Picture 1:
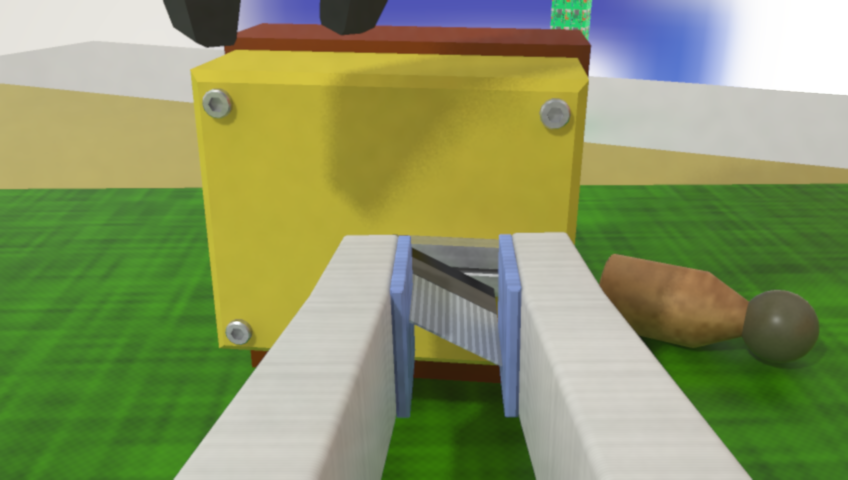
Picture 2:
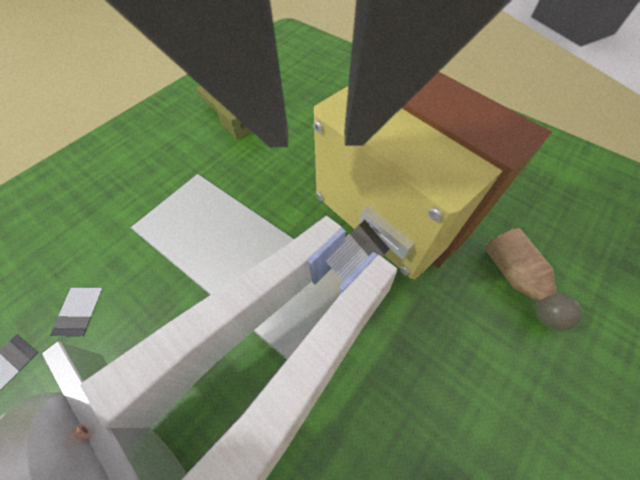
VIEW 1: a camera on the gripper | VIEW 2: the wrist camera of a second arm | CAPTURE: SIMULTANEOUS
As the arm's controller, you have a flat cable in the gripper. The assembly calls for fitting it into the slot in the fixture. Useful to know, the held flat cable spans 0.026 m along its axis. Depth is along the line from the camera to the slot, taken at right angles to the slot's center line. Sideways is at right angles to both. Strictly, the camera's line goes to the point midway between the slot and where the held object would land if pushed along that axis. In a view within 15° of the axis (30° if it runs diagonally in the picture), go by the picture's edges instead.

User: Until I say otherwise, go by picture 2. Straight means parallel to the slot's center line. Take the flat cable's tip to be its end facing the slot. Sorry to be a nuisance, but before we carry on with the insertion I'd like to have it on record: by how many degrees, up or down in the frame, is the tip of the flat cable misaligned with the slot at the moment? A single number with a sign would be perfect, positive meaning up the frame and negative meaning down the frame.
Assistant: +4°
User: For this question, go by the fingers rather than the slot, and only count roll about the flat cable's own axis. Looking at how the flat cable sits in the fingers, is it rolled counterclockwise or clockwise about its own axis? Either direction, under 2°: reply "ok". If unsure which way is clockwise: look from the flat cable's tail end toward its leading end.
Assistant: clockwise
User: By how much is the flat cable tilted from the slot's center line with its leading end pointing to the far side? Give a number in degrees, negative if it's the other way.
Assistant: 0
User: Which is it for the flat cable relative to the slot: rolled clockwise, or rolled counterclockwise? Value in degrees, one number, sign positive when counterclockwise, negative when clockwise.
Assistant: -28
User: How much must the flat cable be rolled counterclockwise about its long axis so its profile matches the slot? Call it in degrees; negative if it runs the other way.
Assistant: 28
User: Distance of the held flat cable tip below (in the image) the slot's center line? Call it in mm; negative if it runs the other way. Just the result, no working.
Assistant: -2
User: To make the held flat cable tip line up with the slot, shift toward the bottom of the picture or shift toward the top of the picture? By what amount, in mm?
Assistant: 2 mm down
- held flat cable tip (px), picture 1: (452, 269)
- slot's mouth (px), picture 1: (460, 270)
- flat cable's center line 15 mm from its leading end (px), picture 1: (452, 308)
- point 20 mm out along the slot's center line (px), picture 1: (453, 322)
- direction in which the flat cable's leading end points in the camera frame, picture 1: [0.03, -0.39, 0.92]
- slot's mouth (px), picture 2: (382, 235)
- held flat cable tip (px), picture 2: (377, 234)
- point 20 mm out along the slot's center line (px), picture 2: (349, 263)
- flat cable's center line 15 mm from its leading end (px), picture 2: (354, 257)
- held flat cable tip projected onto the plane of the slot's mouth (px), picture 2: (380, 231)
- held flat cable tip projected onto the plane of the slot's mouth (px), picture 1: (452, 264)
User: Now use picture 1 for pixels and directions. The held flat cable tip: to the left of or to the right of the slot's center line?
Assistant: left
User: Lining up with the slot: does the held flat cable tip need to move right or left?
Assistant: right
